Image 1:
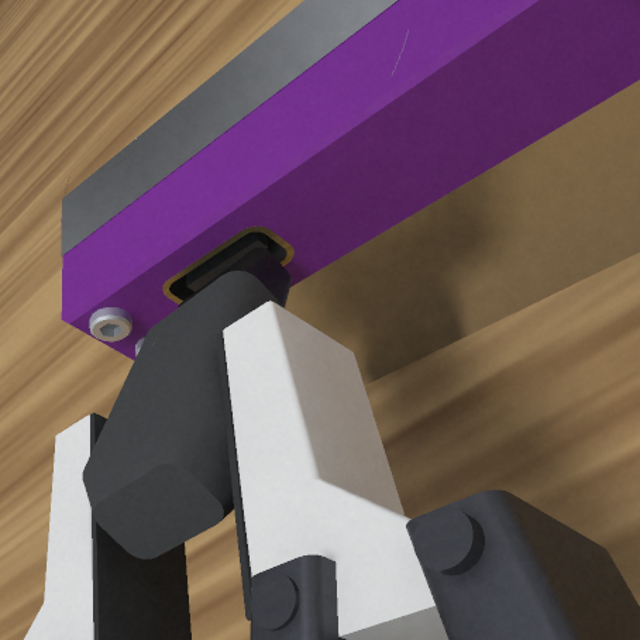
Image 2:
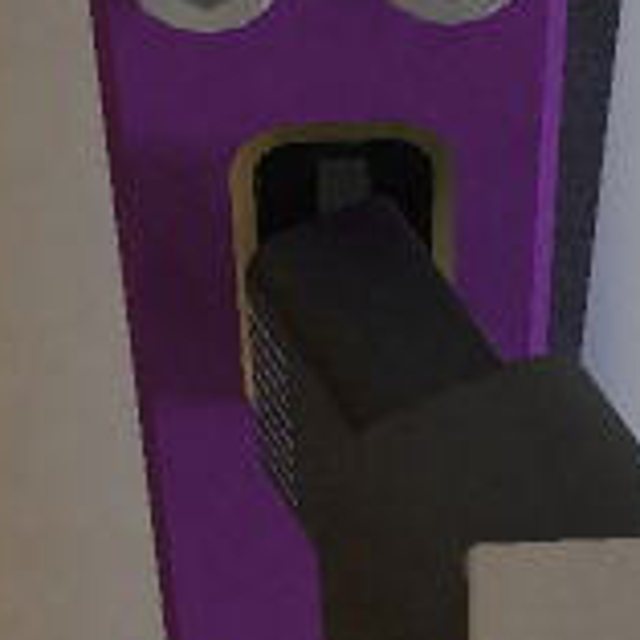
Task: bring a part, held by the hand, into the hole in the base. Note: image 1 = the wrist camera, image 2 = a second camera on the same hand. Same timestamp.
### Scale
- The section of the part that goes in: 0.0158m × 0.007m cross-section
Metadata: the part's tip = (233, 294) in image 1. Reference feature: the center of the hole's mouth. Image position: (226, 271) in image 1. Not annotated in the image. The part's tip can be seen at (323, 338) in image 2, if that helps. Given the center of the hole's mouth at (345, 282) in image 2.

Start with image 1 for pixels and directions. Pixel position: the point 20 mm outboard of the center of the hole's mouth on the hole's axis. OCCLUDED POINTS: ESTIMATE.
(239, 393)
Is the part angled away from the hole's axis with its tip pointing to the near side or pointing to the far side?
Far side
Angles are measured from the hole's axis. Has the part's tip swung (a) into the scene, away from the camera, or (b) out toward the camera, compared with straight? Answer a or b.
a
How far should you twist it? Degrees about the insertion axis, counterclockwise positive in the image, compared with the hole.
-2
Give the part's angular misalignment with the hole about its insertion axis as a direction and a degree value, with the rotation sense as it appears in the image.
anticlockwise 2 deg
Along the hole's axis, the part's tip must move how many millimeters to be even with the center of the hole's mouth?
3.4 mm
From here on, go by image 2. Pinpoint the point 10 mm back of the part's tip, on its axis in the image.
(435, 505)
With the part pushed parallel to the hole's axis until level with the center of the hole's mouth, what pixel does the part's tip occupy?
(321, 282)
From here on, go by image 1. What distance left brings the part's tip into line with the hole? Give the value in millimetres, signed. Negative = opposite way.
0.6
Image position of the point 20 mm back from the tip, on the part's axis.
(206, 372)
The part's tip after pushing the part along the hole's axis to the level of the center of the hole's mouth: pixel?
(231, 275)
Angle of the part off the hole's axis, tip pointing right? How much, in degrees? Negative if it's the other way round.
12
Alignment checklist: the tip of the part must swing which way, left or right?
left
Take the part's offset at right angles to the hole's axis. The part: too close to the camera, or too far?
Too far
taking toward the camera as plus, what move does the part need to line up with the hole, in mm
+0.9 mm
